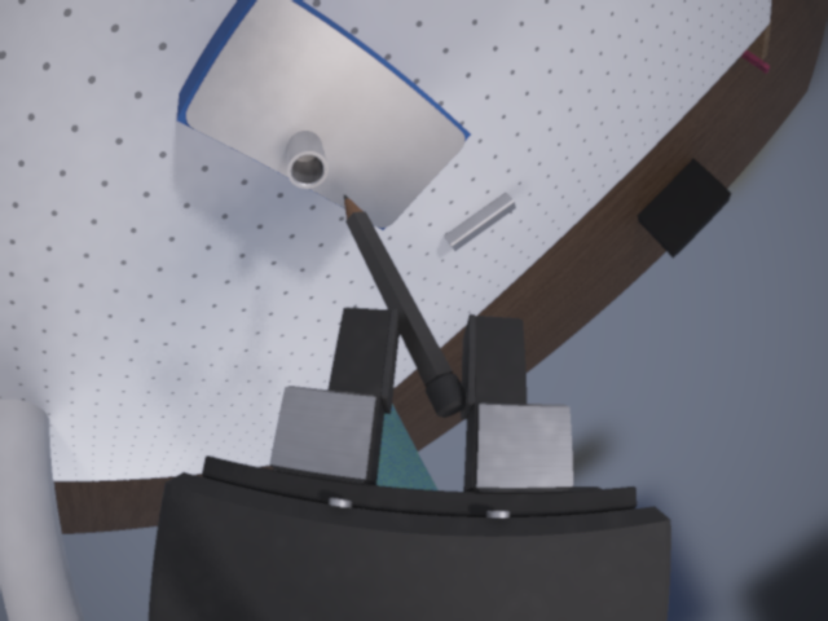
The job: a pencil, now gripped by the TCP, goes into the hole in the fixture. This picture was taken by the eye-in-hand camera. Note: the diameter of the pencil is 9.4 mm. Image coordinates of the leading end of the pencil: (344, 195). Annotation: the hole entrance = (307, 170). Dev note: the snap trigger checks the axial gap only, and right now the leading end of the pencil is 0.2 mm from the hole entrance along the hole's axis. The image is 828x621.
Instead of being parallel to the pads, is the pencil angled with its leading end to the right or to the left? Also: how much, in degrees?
Left, 28°
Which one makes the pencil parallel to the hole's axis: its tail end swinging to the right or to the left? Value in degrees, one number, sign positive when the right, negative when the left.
-7
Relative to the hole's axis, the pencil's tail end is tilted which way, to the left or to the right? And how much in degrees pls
Right, 7°
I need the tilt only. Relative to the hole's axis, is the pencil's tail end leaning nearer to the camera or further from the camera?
Further
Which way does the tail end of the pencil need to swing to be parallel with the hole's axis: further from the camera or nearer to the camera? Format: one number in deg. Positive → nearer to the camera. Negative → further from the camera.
+10
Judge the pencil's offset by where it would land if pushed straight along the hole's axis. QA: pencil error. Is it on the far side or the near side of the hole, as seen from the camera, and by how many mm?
Far side, 14 mm
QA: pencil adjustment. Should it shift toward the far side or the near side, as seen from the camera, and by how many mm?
Near side, 14 mm
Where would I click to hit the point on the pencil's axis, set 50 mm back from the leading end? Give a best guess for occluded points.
(392, 288)
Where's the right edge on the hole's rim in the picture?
(323, 166)
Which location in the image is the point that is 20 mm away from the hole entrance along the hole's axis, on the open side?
(311, 194)
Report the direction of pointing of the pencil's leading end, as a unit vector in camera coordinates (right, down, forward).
[-0.40, -0.77, 0.49]
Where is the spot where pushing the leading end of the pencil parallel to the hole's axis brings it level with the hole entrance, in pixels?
(344, 195)
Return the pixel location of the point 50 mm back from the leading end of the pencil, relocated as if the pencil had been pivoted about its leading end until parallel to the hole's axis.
(370, 275)
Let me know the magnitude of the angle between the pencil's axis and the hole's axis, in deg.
12°
